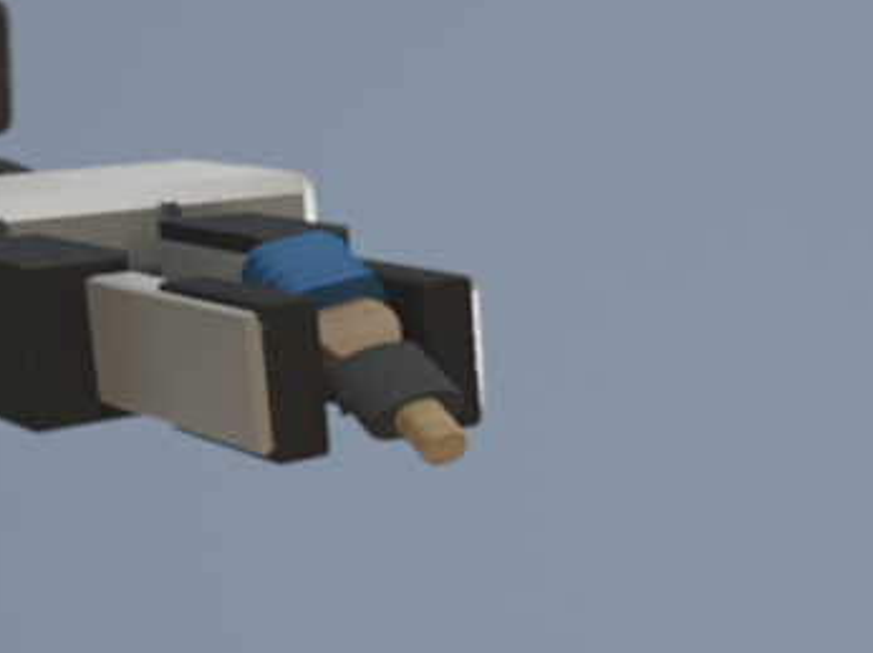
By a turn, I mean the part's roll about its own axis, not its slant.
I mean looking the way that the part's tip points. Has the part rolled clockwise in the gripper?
Yes
